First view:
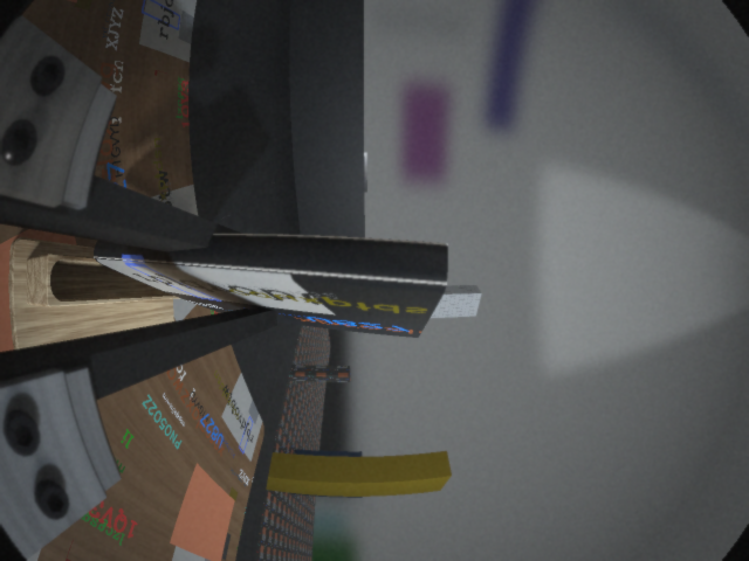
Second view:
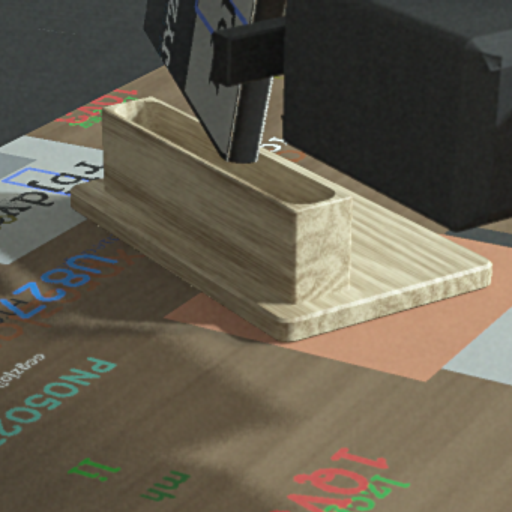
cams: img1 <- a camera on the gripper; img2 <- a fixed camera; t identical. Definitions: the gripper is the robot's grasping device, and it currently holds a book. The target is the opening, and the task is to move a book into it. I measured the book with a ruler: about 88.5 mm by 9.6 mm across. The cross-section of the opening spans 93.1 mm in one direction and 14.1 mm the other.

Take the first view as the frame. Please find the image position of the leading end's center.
(171, 283)

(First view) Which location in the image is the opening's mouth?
(137, 281)

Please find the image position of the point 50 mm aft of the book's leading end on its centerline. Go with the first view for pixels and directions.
(260, 295)

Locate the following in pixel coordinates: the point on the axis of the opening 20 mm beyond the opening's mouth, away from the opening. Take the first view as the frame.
(167, 281)

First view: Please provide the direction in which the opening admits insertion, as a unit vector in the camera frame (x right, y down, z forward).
[-1.00, 0.02, -0.03]

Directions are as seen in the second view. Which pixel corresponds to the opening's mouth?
(217, 148)

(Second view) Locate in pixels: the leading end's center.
(196, 89)

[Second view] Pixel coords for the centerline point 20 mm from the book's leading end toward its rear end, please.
(208, 16)

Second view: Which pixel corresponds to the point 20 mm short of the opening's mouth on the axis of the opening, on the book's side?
(216, 73)

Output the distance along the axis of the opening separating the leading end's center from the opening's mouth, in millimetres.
12.8 mm

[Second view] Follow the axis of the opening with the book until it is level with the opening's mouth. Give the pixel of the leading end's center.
(197, 136)

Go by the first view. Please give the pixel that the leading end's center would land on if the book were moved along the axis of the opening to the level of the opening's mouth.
(153, 283)

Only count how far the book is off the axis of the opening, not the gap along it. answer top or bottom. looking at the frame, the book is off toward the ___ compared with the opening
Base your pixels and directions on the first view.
bottom

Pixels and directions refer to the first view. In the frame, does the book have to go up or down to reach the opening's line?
It has to go up in the frame.

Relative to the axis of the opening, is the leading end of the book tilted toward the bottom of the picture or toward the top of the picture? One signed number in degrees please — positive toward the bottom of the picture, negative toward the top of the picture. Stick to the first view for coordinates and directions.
-5

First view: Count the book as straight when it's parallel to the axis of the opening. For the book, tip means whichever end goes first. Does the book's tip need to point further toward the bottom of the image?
Yes

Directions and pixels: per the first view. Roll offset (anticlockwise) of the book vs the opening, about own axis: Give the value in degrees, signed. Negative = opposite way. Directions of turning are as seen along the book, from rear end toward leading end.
-16

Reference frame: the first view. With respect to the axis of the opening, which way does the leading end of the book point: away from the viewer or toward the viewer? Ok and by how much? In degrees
Away, 9 deg

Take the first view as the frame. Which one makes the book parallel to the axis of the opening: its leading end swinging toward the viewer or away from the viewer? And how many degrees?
Toward, 9 deg

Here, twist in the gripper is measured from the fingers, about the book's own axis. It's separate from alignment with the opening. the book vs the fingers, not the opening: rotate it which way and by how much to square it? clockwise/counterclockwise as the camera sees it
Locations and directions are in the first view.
counterclockwise, 17°

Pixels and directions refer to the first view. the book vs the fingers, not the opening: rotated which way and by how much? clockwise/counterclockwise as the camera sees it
clockwise, 17°

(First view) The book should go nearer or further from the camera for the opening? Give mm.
Nearer, 11.3 mm.

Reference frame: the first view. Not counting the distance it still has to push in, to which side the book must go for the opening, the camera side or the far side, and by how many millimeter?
To the camera side, 11.3 mm.
